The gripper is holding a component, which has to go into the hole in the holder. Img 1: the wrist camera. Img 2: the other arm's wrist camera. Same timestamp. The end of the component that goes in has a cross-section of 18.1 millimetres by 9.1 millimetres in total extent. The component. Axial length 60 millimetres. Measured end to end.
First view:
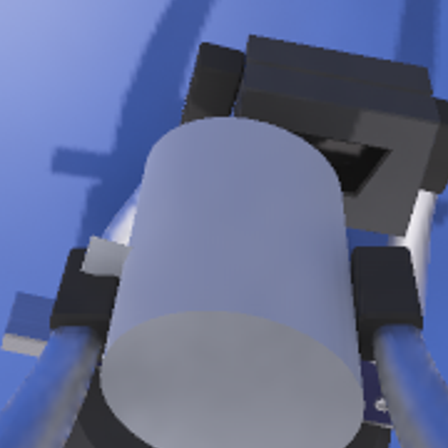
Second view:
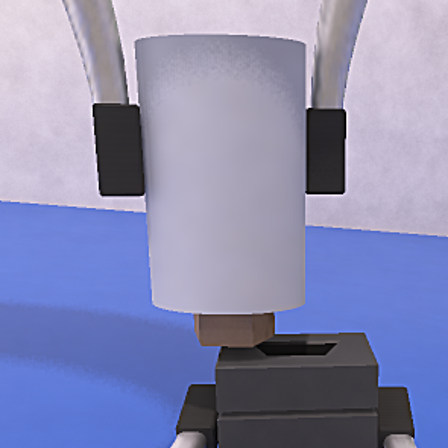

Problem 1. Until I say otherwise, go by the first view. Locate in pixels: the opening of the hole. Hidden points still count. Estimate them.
(327, 165)
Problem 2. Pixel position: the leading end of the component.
(245, 160)
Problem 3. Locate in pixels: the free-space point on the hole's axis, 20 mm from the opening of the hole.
(331, 229)
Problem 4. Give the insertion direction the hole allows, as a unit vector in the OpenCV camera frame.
[0.01, -0.49, 0.87]
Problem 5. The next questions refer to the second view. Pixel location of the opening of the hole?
(295, 348)
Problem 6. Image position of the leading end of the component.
(230, 341)
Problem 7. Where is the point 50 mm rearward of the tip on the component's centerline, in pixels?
(222, 98)
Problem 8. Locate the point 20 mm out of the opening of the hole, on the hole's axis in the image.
(294, 258)
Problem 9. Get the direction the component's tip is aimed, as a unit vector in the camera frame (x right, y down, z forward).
[-0.01, 0.96, 0.27]
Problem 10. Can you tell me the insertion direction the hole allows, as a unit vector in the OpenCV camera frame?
[0.00, 0.96, 0.29]
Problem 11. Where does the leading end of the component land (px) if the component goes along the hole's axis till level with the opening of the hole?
(231, 350)
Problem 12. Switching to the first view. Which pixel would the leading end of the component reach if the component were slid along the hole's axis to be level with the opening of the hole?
(245, 154)
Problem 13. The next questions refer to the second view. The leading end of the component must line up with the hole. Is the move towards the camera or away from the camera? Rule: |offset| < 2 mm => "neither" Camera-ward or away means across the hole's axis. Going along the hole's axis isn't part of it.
neither
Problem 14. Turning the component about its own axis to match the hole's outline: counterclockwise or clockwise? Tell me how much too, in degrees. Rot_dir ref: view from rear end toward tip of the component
counterclockwise, 8°
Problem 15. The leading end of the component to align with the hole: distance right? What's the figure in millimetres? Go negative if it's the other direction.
14.2
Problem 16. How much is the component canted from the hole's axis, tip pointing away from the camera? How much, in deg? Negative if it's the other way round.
-1
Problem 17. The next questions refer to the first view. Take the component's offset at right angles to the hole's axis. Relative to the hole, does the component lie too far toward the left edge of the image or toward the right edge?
It lies too far toward the left edge.
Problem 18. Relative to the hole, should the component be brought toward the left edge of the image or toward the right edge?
It should be brought toward the right edge.
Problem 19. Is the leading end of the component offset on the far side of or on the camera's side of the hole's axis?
camera's side
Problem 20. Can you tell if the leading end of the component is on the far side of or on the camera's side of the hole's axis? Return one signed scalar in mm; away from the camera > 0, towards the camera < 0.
-2.1
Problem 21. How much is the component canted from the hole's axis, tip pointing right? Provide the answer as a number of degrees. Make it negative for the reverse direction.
-1
